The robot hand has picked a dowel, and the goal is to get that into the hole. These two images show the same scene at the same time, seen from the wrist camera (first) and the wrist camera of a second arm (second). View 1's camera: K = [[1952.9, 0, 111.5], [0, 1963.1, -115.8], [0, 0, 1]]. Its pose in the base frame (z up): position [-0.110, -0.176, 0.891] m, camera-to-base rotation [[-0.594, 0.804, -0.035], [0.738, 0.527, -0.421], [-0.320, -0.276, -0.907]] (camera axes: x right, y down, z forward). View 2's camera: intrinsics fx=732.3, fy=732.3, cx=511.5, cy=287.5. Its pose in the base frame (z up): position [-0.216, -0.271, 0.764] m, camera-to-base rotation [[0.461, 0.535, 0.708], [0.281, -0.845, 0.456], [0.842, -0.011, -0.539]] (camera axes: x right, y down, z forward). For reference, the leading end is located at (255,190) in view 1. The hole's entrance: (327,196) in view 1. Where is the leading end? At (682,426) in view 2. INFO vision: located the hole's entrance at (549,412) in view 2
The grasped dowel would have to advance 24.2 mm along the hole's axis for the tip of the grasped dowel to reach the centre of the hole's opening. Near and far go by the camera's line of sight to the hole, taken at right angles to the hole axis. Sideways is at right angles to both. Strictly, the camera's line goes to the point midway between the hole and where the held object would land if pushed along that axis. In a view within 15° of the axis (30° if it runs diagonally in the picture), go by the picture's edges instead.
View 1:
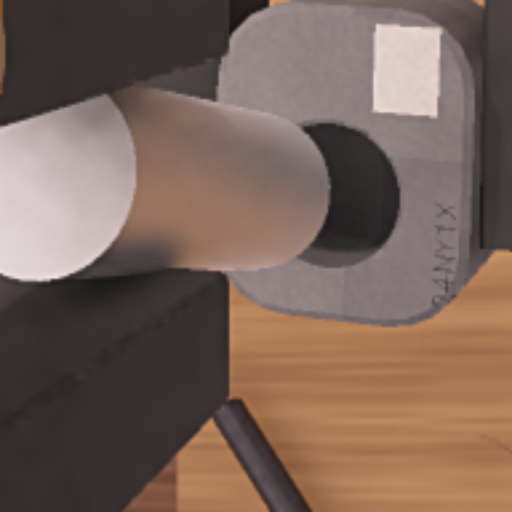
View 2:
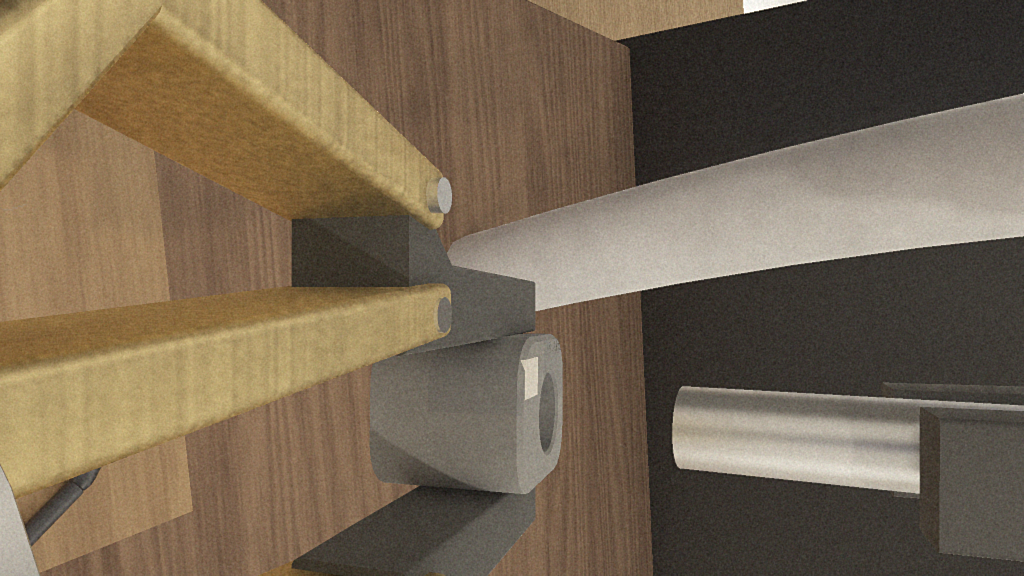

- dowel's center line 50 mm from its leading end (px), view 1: (49,172)

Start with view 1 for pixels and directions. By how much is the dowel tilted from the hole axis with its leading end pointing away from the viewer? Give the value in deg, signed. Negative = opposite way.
6
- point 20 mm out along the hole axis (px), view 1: (273,231)
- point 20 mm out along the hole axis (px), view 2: (659,417)

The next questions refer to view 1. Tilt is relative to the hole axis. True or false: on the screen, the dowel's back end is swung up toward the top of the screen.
True

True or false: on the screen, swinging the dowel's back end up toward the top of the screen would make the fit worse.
True

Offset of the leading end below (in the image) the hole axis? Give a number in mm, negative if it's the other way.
-4.0

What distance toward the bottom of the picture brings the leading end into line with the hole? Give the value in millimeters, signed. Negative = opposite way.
4.0
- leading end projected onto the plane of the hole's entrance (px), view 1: (322,152)
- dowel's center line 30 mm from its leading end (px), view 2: (880,442)
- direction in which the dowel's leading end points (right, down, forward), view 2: [-0.90, 0.00, 0.44]
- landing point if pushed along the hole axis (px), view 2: (543,419)
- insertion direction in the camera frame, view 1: [0.35, -0.01, 0.94]

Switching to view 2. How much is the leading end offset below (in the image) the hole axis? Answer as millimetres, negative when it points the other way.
1.4

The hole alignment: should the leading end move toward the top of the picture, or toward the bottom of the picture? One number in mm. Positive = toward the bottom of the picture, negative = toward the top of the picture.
-1.4
